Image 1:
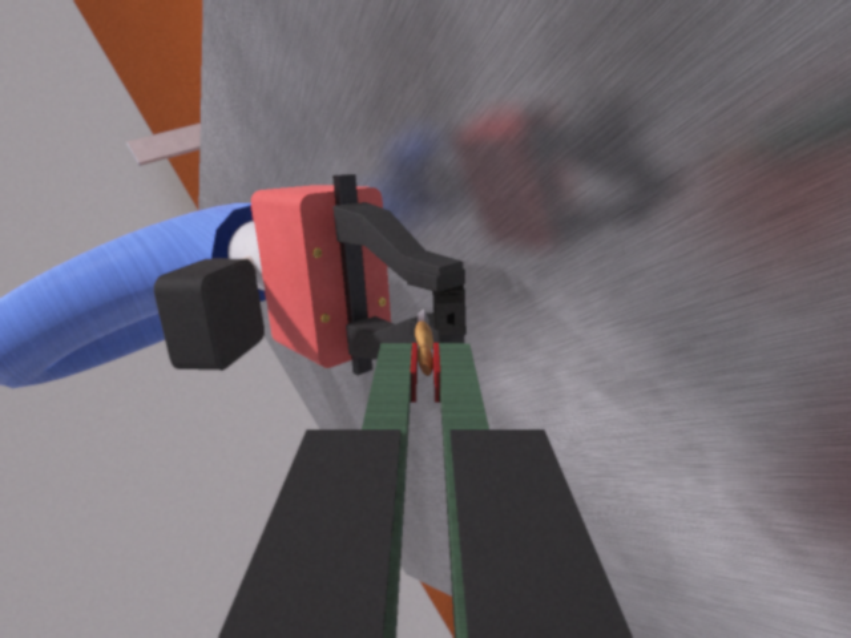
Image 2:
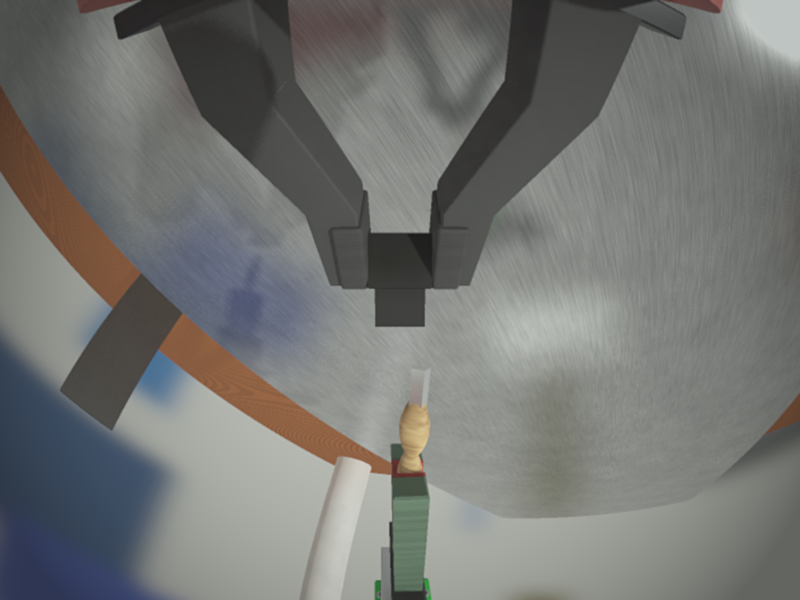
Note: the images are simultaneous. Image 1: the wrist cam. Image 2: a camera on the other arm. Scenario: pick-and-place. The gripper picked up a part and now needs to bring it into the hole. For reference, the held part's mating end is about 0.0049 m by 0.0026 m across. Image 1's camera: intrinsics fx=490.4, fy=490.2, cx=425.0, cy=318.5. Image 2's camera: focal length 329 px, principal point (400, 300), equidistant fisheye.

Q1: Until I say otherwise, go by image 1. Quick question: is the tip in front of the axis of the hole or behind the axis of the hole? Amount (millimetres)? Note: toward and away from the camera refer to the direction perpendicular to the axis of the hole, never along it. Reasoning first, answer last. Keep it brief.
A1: Image 1: tip at (423, 315), hole at (450, 319)
Image 2: tip at (419, 368), hole at (399, 322)
Let g be the gap along the axis, d the offset away from image 1's camera, and s the offset to the right in image 1
s ≈ -10.2 mm
In image 1 it looks -2.7 mm out along the axis: 0.33 g + 0.94 d + 0.08 s = -2.7
In image 2 it looks 11.4 mm out along the axis: 0.97 g - 0.01 d - 0.23 s = 11.4
Solving: g = 9.3 mm, d = -5.3 mm
=> 5.3 mm in front

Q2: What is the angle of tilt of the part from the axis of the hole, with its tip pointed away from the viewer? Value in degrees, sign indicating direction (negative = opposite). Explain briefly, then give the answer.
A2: Tip at (423, 315)
30 mm back along its center line: (425, 352)
If it were straight, that would be at (422, 346)
The difference has a component of 5.7 px away from the viewer
At about 2.98 px/mm, that's 5.7 / 2.98 = 1.9 mm
Its back end leans asin(1.9 / 30) = 4° that way, so its tip points toward the viewer
=> -4

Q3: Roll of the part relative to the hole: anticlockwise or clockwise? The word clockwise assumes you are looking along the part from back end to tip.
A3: Anticlockwise
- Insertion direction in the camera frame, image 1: [0.00, -0.33, 0.95]
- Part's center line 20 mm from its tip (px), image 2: (413, 434)
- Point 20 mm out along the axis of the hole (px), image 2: (399, 389)
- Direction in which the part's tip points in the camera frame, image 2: [0.06, -0.98, -0.18]
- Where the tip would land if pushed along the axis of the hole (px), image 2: (420, 332)
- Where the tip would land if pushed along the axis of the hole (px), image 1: (423, 308)

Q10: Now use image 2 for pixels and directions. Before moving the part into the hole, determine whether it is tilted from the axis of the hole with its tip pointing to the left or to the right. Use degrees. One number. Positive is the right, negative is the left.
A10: 4

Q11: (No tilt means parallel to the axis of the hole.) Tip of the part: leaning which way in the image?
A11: Right
